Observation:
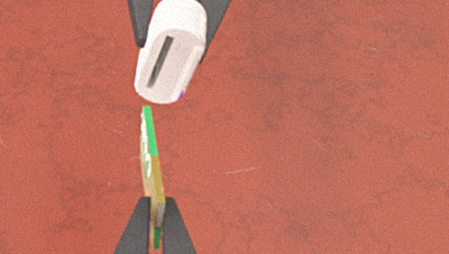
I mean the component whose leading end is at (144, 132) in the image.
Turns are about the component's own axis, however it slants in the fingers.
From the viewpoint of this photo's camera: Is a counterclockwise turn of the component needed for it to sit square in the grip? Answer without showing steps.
yes
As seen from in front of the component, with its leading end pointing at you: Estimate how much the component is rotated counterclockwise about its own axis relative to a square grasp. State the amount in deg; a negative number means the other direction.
2
